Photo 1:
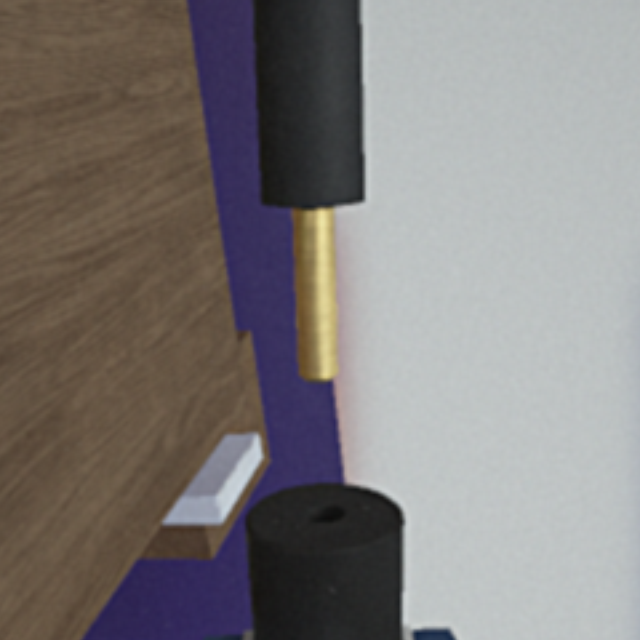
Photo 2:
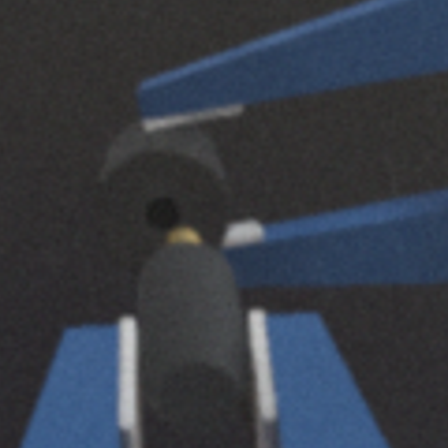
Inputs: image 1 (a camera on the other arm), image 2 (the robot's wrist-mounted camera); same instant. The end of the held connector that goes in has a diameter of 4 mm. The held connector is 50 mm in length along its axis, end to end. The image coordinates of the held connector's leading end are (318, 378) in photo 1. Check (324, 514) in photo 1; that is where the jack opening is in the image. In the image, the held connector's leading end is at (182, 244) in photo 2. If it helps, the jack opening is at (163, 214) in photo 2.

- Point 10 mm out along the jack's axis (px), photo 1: (322, 429)
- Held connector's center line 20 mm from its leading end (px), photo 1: (312, 180)
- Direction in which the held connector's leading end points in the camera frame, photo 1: [0.03, 0.87, 0.49]
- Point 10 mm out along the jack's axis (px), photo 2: (163, 232)
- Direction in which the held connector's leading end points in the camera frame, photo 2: [-0.02, -0.23, 0.97]
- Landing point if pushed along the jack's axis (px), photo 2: (180, 213)
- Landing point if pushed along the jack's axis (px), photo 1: (322, 523)

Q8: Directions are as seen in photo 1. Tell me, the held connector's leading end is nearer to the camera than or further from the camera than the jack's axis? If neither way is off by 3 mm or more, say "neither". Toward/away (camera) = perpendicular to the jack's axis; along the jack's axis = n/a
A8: neither

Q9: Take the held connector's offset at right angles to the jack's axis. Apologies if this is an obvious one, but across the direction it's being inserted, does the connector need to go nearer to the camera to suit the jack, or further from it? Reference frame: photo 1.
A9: further

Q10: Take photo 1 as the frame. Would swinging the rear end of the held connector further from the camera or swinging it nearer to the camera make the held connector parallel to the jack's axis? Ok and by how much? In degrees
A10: 0°
